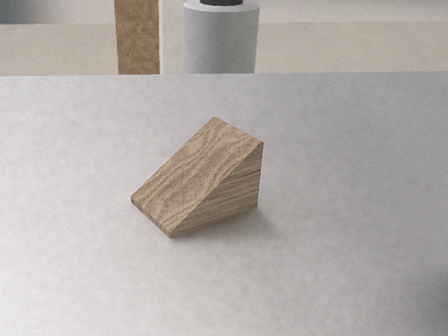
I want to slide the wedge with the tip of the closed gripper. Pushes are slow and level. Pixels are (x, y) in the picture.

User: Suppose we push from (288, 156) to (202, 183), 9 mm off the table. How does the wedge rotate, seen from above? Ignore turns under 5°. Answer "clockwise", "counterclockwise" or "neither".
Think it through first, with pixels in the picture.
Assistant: In the picture, it goes mostly left.
The center of mass is at (205, 179).
The push's line passes through the center of mass.
Pushing left, through the center of mass, slides it with almost no turn.
Answer: neither
